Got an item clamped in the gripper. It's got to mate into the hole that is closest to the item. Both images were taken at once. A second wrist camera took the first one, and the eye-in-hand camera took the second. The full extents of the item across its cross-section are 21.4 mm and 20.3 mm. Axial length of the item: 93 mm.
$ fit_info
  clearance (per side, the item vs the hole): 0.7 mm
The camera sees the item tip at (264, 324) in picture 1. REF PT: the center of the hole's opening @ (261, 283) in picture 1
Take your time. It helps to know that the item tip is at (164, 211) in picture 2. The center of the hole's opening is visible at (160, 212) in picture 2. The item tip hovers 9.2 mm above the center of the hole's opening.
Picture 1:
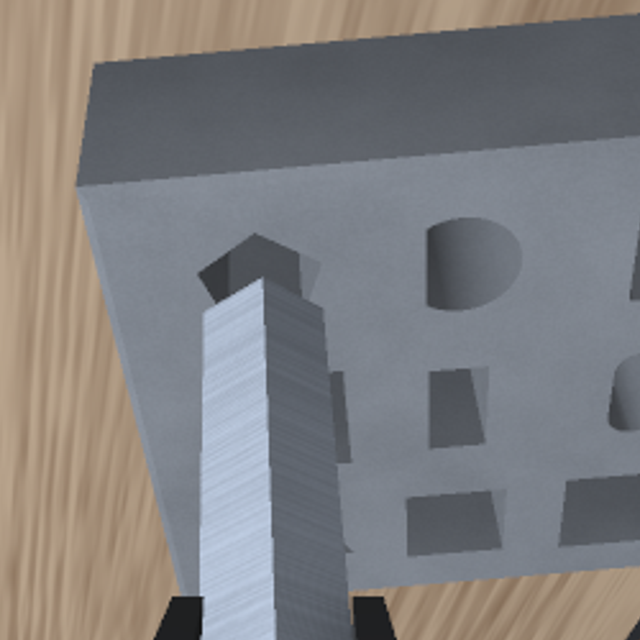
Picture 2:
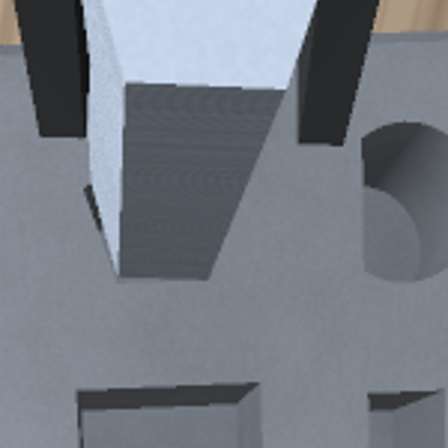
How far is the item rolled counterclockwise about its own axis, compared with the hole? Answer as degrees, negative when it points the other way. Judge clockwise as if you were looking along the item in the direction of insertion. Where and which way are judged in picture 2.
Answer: -4
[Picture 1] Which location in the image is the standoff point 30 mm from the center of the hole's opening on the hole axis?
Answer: (265, 401)
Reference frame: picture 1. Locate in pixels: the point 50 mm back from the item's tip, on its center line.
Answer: (272, 551)
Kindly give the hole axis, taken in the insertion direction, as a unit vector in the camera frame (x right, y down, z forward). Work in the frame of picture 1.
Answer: [-0.05, -0.69, 0.72]
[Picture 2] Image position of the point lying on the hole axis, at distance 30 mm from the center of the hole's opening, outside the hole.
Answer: (169, 162)
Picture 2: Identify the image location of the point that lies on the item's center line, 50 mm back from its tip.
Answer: (182, 113)
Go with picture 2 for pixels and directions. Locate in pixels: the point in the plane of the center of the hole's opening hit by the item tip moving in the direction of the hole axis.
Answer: (162, 225)
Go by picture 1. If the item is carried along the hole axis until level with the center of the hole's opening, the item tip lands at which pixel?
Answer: (262, 290)
